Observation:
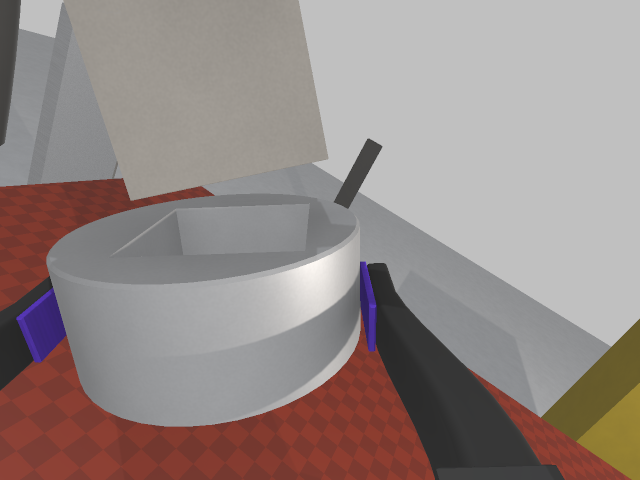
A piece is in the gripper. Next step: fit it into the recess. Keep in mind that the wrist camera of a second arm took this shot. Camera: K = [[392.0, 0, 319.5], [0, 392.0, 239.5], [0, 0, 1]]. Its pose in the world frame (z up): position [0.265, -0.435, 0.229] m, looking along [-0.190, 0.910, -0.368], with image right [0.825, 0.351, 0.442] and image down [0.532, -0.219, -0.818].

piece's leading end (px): (240, 171)
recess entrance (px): (227, 225)
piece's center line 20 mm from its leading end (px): (223, 101)
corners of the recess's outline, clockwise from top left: (107, 258), (175, 208), (309, 203), (305, 250)
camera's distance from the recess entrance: 12.6 cm
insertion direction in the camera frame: [0.04, 0.95, 0.32]
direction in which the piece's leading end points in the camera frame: [0.20, 0.94, 0.27]
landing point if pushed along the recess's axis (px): (246, 224)
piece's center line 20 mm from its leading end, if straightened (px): (233, 100)
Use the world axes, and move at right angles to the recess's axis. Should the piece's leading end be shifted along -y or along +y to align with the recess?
-y
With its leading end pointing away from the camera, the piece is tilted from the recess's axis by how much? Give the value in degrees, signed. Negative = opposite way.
-5
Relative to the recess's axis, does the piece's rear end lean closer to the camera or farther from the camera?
farther
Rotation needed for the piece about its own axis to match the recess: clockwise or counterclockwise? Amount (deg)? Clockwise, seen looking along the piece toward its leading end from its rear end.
6 degrees clockwise
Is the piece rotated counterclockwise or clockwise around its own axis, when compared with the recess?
counterclockwise
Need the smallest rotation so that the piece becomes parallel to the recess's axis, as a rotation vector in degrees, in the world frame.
[-1, 9, 1]
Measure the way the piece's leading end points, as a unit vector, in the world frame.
[0.61, 0.11, -0.78]
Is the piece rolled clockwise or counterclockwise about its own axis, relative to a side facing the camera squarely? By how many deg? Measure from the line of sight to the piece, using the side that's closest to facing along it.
7 degrees clockwise
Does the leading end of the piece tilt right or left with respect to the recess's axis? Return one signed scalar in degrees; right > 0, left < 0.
8
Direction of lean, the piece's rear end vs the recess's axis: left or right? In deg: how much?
8 degrees left
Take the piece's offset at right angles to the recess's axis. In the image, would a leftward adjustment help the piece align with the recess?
Yes
